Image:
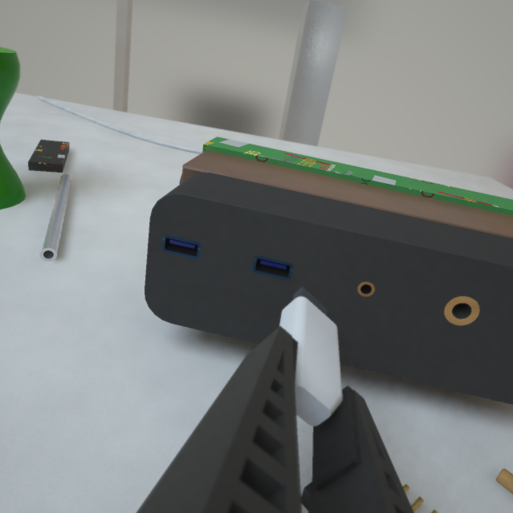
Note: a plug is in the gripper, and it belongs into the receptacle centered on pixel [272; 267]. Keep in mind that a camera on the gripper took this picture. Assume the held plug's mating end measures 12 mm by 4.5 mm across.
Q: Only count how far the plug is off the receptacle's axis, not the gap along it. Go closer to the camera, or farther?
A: Closer.
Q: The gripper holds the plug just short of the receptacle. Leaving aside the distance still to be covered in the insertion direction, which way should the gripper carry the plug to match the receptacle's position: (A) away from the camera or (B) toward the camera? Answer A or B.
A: B
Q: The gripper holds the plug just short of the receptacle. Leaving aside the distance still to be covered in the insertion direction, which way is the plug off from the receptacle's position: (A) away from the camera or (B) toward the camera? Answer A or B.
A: A
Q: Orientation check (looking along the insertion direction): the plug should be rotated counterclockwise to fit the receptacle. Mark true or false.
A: True
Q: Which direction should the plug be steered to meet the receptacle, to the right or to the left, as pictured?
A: It should be steered to the left.
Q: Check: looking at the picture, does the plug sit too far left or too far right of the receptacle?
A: Too far right
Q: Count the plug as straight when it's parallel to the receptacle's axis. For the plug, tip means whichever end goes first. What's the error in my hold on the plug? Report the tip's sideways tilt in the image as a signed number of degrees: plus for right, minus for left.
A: -1.9°
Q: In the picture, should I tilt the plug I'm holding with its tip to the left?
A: No
